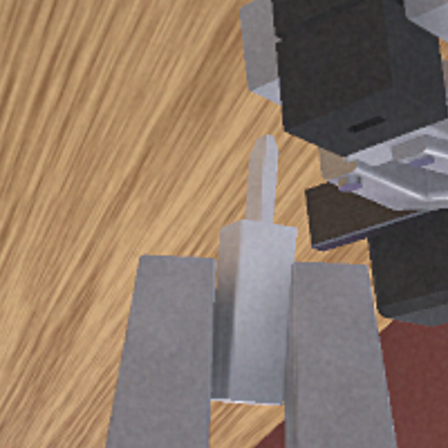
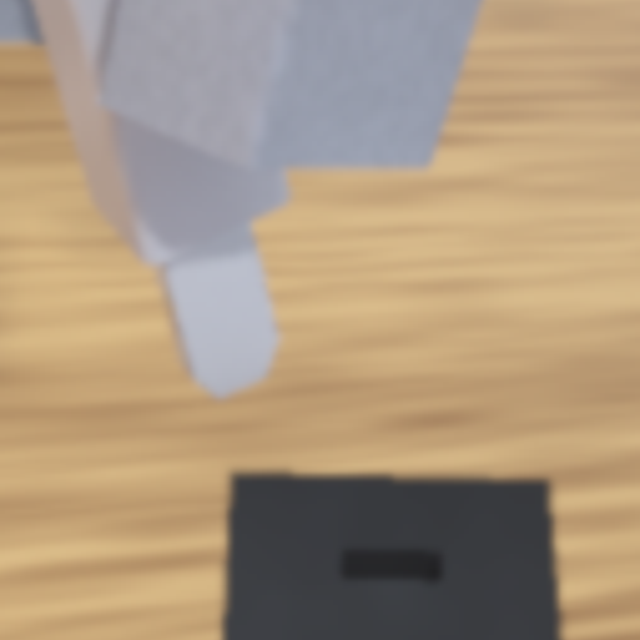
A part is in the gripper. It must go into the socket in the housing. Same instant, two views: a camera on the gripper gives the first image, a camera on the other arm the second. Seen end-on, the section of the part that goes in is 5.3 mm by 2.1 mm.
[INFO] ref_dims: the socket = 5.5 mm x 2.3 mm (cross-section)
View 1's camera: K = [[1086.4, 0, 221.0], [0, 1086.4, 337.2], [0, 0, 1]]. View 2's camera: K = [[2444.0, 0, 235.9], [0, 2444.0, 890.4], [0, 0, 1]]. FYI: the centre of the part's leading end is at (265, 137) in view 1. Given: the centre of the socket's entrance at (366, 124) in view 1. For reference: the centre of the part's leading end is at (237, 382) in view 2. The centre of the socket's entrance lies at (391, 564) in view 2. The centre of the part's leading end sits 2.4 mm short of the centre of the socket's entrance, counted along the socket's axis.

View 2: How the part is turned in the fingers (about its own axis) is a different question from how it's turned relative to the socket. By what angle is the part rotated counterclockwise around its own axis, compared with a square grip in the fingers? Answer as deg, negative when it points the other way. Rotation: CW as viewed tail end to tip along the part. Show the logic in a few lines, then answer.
Across its tip, its midline runs from (213, 394) to (262, 370)
Square in the fingers, that would run from (219, 398) to (256, 366)
So it's rolled about 20° clockwise
Final answer: -20

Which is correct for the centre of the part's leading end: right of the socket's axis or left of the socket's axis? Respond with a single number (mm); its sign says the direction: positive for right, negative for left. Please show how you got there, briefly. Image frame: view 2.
Tip at (237, 382), socket at (391, 564)
Gap along the axis ≈ 2.4 mm
Pushed straight in, it lands at (237, 416)
Its miss has a component of 159.4 px left
Scale that way ≈ 18.37 px/mm
Offset = 159.4 / 18.37 = 8.7 mm
Final answer: -8.7

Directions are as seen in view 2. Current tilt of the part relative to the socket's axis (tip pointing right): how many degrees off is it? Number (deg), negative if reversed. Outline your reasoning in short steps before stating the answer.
Tip at (237, 382)
10 mm back along its center line: (199, 233)
If it were straight, that would be at (239, 229)
The difference has a component of 40.0 px left
At about 19.17 px/mm, that's 40.0 / 19.17 = 2.1 mm
Its tail end leans asin(2.1 / 10) = 12° that way, so its tip points right
Final answer: 12

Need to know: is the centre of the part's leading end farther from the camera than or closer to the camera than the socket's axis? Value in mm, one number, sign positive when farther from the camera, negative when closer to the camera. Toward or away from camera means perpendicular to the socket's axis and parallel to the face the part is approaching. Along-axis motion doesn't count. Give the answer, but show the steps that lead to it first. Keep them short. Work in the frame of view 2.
View 2: tip at (237, 382), socket at (391, 564)
View 1: tip at (265, 137), socket at (366, 124)
Let g be the gap along the axis, d the offset away from view 2's camera, and s the offset to the right in view 2
s ≈ -8.7 mm
In view 2 it looks 9.4 mm out along the axis: 0.73 g + 0.68 d + 0.03 s = 9.4
In view 1 it looks -0.1 mm out along the axis: 0.92 g - 0.34 d - 0.2 s = -0.1
Solving: g = 2.3 mm, d = 11.7 mm
Final answer: 11.7

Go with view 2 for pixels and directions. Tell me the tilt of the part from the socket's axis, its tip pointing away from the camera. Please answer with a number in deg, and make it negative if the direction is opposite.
1

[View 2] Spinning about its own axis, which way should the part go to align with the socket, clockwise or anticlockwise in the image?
It should go clockwise.

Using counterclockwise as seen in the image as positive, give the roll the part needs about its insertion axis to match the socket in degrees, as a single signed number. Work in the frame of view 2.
-28
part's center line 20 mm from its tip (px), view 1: (253, 286)
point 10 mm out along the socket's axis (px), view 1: (373, 193)
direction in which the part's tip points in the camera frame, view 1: [0.08, -0.99, 0.08]
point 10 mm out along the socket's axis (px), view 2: (402, 416)
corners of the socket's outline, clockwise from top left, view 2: (338, 548), (443, 551), (444, 581), (338, 578)
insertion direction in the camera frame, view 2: [-0.01, 0.64, 0.77]
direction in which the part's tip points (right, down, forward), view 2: [0.20, 0.62, 0.76]
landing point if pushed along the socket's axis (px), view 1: (263, 121)
